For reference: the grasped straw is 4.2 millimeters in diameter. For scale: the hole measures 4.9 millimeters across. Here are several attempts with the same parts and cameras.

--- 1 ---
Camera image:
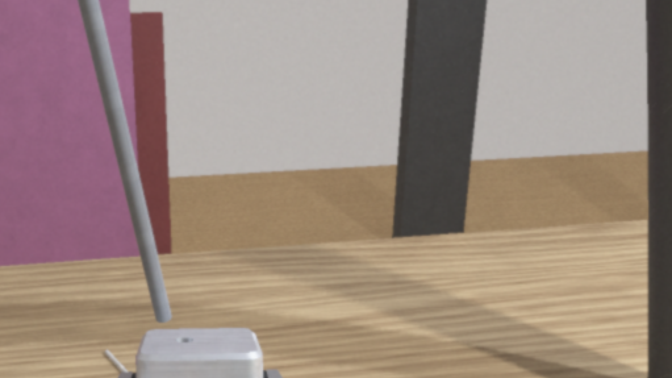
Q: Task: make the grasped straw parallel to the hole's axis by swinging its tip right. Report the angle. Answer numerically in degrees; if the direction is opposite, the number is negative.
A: -10
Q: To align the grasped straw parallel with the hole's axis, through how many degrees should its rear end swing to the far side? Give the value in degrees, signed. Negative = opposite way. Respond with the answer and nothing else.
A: 22
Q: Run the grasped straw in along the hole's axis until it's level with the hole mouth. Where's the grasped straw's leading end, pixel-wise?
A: [164, 337]
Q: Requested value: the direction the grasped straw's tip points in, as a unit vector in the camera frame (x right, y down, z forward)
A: [0.17, 0.90, 0.41]

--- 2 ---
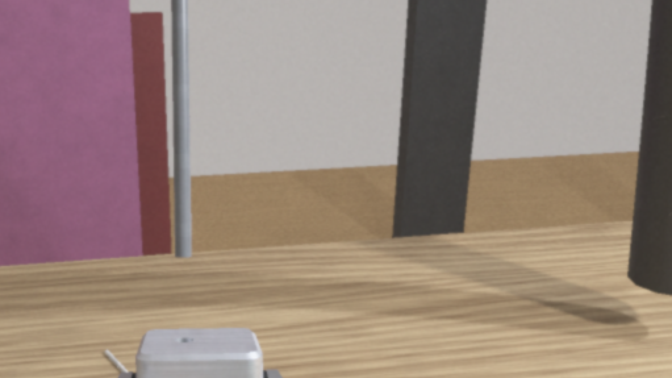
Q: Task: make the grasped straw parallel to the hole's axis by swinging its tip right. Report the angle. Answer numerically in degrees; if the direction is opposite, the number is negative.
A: 0
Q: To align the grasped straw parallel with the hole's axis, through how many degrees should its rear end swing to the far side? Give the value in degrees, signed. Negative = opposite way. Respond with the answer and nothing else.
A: 0
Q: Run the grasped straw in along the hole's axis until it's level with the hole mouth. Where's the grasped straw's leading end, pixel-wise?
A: [184, 340]
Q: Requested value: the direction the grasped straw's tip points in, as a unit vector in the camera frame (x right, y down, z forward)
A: [0.01, 1.00, 0.04]

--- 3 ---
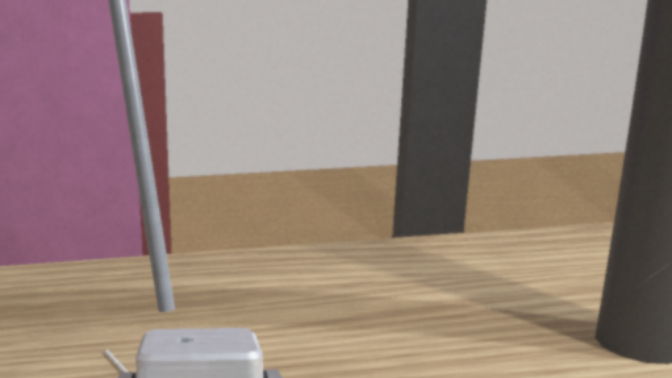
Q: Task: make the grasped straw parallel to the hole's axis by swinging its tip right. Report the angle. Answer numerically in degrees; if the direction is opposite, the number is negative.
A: -8
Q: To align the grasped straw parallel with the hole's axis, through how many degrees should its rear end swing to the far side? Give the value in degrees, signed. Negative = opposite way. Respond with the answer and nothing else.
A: 1
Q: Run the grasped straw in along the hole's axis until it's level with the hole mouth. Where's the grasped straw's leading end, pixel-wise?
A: [167, 341]
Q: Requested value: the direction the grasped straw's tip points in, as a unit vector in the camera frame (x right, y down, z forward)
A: [0.15, 0.99, 0.07]

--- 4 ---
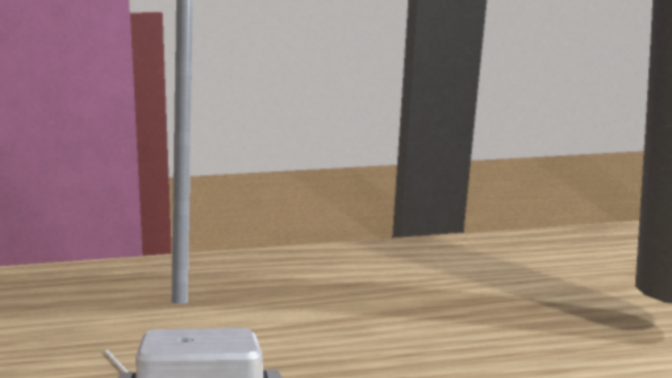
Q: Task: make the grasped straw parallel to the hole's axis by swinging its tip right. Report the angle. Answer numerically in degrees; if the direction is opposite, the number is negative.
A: 2
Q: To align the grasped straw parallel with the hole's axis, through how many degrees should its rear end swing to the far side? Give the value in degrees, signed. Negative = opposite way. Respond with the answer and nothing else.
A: 1
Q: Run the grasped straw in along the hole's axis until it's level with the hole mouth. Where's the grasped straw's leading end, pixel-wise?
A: [180, 339]
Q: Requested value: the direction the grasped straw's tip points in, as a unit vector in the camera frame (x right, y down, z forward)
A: [-0.02, 1.00, 0.06]

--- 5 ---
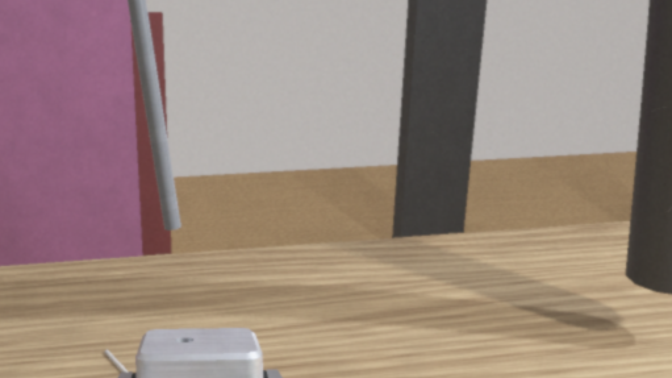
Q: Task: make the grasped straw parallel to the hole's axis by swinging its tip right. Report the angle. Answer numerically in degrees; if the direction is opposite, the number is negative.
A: -8
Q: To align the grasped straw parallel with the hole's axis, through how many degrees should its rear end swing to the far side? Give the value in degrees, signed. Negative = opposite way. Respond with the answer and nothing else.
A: 12
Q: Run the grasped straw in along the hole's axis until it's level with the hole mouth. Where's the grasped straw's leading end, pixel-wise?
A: [174, 338]
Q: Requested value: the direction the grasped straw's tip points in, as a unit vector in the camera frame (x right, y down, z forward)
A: [0.14, 0.96, 0.26]

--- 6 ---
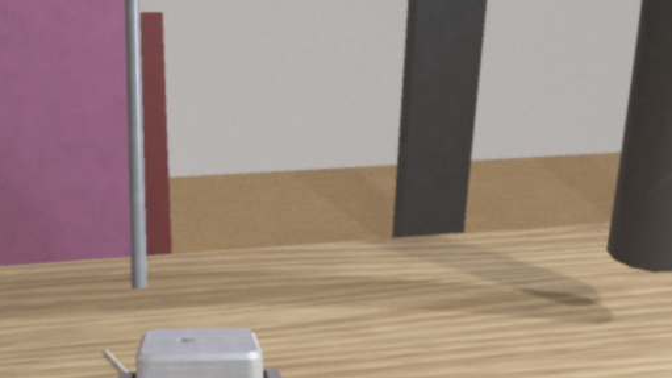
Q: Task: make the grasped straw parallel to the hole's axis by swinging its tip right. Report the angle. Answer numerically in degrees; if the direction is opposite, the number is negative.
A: -1
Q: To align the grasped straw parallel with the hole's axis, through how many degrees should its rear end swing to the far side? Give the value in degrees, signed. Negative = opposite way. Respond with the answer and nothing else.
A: -7
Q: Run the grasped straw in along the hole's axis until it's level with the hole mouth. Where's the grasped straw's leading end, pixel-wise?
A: [139, 331]
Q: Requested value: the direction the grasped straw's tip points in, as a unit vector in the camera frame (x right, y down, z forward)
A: [0.03, 1.00, -0.09]

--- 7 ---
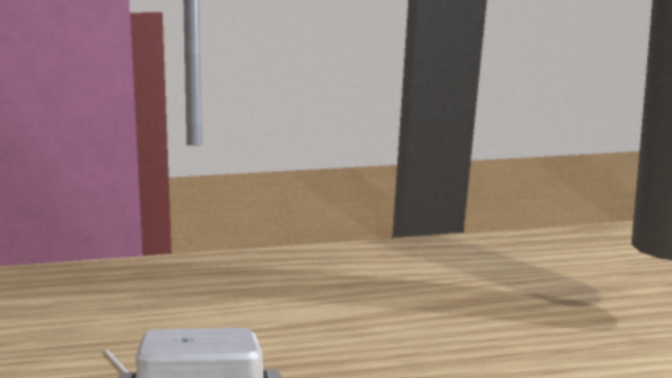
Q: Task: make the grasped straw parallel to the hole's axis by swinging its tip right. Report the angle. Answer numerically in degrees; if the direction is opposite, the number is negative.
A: 0
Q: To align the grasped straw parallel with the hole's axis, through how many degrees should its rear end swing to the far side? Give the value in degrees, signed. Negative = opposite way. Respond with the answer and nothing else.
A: 0
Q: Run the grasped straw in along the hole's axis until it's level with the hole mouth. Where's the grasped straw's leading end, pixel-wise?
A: [197, 339]
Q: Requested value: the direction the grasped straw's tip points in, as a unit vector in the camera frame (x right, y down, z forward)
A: [0.02, 1.00, 0.04]

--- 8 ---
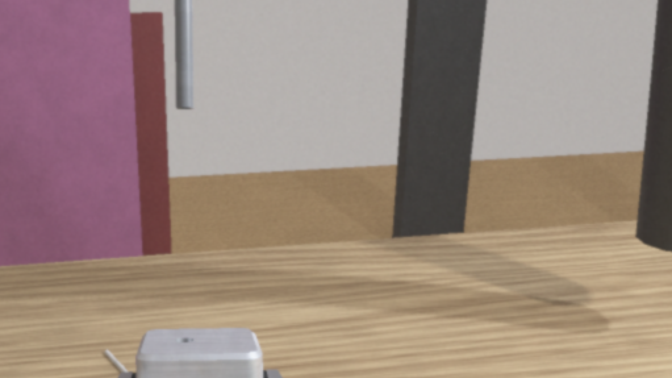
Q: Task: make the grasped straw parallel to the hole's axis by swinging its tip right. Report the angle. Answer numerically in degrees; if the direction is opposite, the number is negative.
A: 0
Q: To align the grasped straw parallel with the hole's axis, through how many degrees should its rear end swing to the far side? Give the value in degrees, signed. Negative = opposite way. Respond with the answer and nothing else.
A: 0
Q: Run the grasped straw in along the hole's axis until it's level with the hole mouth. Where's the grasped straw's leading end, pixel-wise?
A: [188, 348]
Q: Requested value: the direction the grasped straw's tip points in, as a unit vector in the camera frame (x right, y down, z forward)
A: [0.01, 1.00, 0.04]
